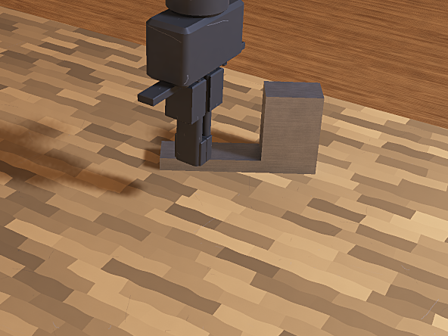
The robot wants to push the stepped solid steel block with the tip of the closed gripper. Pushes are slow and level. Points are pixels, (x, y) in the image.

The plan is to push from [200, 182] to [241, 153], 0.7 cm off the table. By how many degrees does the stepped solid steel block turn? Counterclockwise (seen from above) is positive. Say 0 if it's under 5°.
-32
